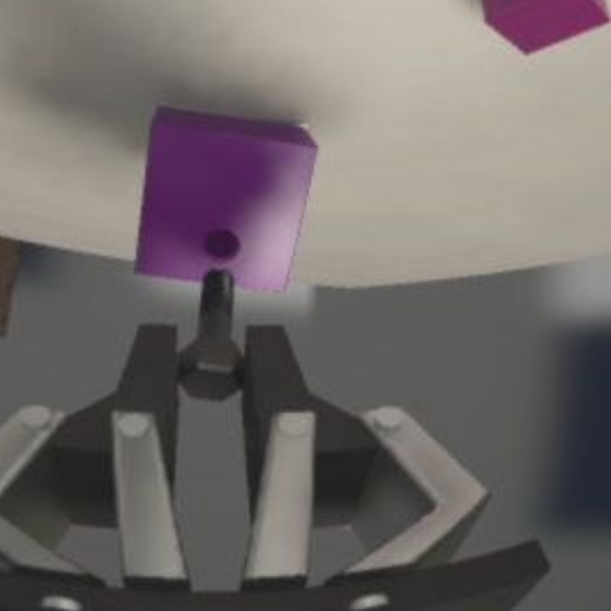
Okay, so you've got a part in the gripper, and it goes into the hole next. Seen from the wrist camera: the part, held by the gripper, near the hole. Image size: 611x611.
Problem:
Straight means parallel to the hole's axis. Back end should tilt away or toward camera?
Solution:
toward

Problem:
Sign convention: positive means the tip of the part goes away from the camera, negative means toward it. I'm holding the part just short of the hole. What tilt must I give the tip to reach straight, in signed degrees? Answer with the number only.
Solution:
11

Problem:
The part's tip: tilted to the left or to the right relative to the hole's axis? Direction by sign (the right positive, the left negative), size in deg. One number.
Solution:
4

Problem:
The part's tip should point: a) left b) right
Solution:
a

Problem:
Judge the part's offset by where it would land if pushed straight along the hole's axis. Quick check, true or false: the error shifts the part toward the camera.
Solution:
False

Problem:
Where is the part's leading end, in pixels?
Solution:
[218, 279]

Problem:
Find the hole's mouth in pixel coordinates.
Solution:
[221, 246]

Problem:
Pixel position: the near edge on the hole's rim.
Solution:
[220, 232]

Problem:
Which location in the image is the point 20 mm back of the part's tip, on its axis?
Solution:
[214, 339]

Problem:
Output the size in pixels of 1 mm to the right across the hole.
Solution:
3.9

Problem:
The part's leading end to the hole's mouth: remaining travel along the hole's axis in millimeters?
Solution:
8 mm

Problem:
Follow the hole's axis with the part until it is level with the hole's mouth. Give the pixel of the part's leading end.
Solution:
[218, 262]
